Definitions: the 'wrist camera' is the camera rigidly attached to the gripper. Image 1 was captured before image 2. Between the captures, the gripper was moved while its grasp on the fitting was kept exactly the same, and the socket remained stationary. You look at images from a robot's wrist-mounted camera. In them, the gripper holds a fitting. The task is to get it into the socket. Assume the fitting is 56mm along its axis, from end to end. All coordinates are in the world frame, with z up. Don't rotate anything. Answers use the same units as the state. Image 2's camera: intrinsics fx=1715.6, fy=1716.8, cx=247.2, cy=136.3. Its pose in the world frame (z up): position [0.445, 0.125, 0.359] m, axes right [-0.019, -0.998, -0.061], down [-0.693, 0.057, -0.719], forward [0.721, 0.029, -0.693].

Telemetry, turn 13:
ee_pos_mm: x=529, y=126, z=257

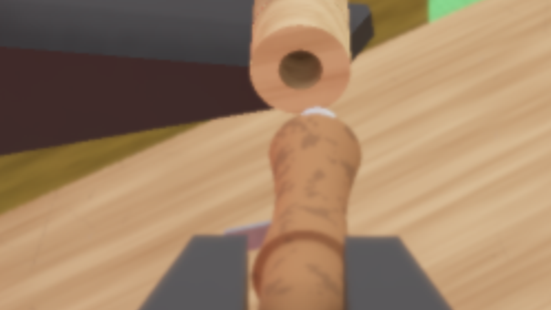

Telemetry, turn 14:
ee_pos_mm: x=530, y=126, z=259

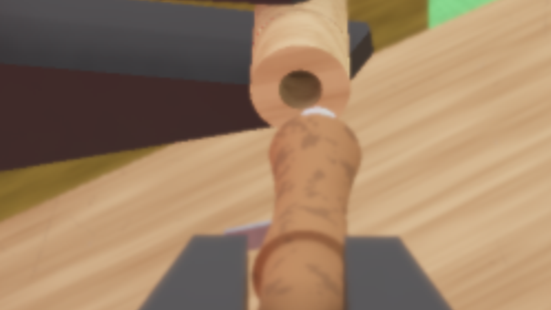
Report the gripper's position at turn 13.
x=529, y=126, z=257
